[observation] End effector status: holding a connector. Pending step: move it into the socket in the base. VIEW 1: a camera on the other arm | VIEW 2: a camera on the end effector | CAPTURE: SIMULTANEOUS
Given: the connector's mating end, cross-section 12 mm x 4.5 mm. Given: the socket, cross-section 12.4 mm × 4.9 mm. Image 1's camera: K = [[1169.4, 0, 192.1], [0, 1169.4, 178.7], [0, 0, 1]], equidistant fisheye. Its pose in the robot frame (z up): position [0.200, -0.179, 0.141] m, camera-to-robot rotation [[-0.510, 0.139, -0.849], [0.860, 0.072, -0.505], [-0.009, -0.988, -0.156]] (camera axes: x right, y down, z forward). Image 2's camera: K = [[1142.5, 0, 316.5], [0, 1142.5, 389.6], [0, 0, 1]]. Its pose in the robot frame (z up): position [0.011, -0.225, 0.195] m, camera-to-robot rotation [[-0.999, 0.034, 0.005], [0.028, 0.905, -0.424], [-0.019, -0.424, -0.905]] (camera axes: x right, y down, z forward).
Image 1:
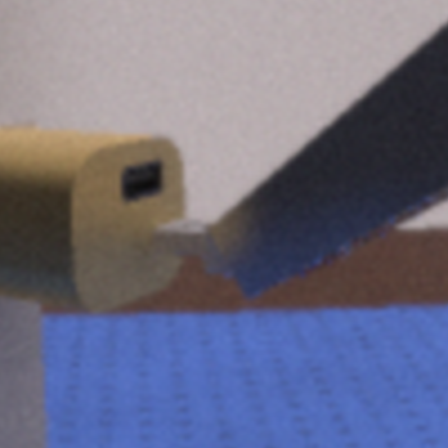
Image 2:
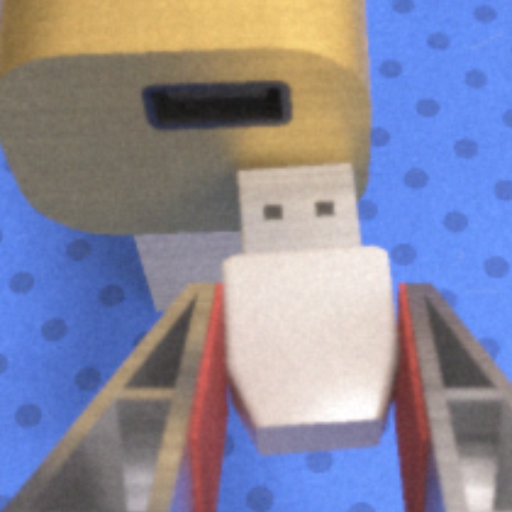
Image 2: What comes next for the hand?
Tilt the connector's rear end 3° left, pivoting on its tip. Shift the connector 7.7 mm left and 11.1 mm to the near side. Then push it straight in.

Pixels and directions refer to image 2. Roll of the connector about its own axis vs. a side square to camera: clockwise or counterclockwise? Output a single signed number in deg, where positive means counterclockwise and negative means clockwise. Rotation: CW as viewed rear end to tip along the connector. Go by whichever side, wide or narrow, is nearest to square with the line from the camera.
-2
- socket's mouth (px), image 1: (143, 180)
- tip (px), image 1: (166, 235)
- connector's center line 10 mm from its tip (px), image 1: (212, 239)
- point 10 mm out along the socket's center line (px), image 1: (189, 184)
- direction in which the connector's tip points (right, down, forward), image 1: [-0.89, -0.05, 0.46]
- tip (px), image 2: (295, 178)
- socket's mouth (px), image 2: (218, 105)
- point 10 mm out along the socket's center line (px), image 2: (217, 191)
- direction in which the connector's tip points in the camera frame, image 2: [-0.08, -0.90, 0.44]
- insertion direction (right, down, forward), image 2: [-0.03, -0.91, 0.42]
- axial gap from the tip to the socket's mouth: 0.5 mm
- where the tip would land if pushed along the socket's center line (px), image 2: (295, 174)
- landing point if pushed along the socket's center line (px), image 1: (164, 235)
